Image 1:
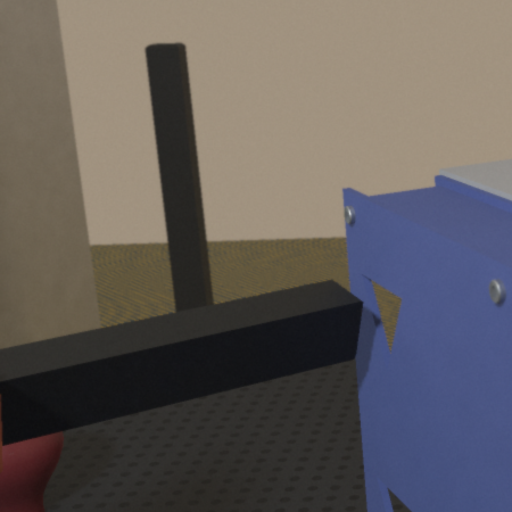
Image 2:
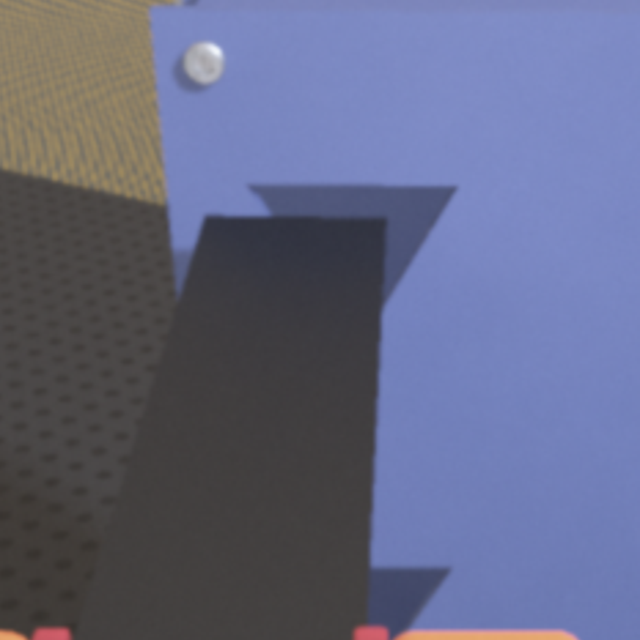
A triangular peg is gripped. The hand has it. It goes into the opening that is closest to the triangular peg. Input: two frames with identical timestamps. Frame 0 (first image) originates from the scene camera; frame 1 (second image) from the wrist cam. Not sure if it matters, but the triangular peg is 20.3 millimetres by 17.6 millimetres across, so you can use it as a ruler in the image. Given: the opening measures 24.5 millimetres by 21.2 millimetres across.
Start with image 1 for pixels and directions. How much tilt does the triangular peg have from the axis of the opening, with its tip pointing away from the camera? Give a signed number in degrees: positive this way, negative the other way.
-1
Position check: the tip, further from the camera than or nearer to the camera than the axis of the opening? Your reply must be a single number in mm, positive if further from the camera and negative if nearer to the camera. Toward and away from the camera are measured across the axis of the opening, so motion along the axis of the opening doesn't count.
+6.0
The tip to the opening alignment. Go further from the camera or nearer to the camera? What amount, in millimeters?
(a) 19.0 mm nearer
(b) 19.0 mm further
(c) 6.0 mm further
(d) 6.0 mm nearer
d
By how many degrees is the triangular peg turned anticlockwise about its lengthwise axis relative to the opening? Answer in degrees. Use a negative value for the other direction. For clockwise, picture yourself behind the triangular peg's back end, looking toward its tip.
-1
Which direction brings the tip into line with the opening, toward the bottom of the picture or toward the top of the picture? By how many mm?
1.9 mm down
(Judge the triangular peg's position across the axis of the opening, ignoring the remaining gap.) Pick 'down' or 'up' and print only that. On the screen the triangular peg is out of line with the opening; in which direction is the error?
up
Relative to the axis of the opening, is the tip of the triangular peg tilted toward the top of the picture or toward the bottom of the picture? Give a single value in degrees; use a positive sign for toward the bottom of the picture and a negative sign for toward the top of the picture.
-2
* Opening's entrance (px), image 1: (383, 314)
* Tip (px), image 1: (352, 312)
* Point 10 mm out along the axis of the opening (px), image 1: (342, 322)
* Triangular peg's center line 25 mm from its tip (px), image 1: (247, 336)
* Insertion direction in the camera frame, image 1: [0.86, -0.15, 0.48]
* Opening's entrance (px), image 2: (354, 242)
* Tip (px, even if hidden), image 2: (298, 262)
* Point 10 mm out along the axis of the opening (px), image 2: (351, 276)
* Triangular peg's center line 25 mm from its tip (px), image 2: (281, 367)
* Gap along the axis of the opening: 5.4 mm
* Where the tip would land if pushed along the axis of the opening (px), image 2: (301, 244)
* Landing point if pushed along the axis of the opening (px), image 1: (373, 308)
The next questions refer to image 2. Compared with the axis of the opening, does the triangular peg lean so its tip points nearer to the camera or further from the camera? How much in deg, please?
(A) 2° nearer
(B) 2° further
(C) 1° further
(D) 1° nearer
A
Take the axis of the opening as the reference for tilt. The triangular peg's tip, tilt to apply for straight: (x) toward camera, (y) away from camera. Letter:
y
